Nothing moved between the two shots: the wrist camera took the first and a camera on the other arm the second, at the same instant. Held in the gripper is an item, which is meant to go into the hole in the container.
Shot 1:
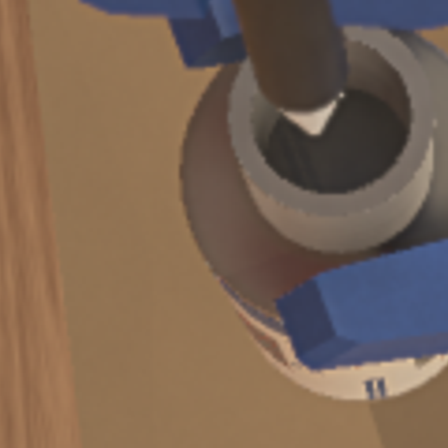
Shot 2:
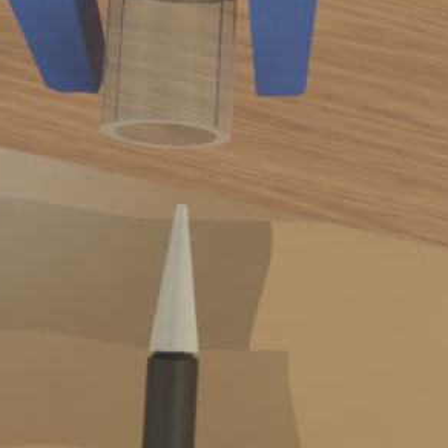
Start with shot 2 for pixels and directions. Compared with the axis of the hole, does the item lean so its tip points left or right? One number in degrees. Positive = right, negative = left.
0
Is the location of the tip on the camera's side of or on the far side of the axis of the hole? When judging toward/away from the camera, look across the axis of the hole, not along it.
far side
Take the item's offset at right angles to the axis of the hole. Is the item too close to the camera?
No.
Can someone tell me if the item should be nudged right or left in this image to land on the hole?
It should be nudged left.
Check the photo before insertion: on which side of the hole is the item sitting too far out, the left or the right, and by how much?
The right, 2.3 mm
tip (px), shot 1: [314, 126]
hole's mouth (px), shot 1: [331, 115]
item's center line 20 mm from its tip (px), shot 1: [300, 62]
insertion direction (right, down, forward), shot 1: [-0.07, 0.13, 0.99]
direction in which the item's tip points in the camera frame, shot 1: [-0.06, 0.13, 0.99]
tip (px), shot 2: [181, 205]
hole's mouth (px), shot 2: [165, 134]
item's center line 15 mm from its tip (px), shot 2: [174, 331]
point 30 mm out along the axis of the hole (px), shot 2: [151, 390]
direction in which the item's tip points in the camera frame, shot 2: [0.04, -0.99, 0.15]
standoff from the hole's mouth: 8.2 mm
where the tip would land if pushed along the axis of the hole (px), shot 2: [185, 138]
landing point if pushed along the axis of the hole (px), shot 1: [318, 148]
